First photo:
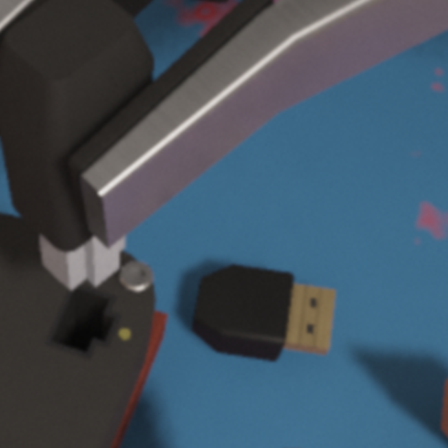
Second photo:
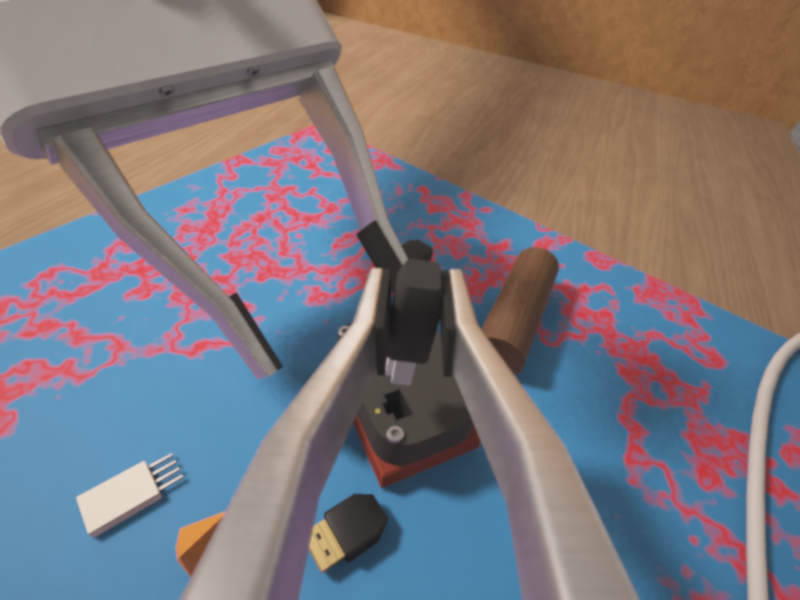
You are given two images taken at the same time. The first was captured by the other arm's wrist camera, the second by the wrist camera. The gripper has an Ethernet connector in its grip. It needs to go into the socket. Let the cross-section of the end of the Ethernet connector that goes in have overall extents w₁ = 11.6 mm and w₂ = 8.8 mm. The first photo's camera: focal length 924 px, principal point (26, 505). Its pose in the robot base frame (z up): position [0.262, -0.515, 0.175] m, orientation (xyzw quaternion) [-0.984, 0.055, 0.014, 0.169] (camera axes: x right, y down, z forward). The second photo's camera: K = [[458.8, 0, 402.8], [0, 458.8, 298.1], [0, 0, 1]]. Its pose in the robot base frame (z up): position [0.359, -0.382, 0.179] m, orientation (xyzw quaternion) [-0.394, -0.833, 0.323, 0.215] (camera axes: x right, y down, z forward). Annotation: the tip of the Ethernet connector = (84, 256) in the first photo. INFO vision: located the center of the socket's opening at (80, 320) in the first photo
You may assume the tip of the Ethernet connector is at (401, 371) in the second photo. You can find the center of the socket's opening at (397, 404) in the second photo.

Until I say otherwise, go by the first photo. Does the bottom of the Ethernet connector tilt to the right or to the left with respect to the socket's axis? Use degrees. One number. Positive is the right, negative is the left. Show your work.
Bottom at (84, 256)
30 mm back along its center line: (75, 121)
If it were straight, that would be at (87, 121)
The difference has a component of 12.2 px to the left
At about 7.74 px/mm, that's 12.2 / 7.74 = 1.6 mm
Its upper end leans asin(1.6 / 30) = 3° that way, so its bottom points to the right
=> 3

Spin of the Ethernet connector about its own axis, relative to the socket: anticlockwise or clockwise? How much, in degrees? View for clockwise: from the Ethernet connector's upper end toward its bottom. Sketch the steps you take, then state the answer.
Across its bottom, its midline runs from (56, 278) to (111, 235)
Matched to the socket, that would run from (71, 286) to (97, 227)
So it's rolled about 28° clockwise
=> 28 deg clockwise

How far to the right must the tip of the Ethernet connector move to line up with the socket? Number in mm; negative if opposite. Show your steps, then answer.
Bottom at (84, 256), socket at (80, 320)
Gap along the axis ≈ 20.6 mm
Pushed straight in, it lands at (82, 323)
Its miss has a component of 2.1 px to the right
Scale that way ≈ 5.53 px/mm
Offset = 2.1 / 5.53 = 0.4 mm
=> -0.4

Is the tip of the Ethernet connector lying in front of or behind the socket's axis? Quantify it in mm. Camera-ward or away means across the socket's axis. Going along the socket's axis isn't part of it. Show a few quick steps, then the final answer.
The first photo: bottom at (84, 256), socket at (80, 320)
The second photo: bottom at (401, 371), socket at (397, 404)
Let g be the gap along the axis, d the offset away from the first photo's camera, and s the offset to the right in the first photo
s ≈ 0.4 mm
In the first photo it looks 9.9 mm out along the axis: 0.51 g + 0.86 d = 9.9
In the second photo it looks 11.2 mm out along the axis: 0.54 g - 0.5 d - 0.67 s = 11.2
Solving: g = 20.6 mm, d = -0.7 mm
=> 0.7 mm in front
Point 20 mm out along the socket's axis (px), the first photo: (81, 255)
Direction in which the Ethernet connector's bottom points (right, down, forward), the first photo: [0.10, 0.33, 0.94]
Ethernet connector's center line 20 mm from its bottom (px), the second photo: (410, 332)
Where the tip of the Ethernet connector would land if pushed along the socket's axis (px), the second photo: (396, 403)
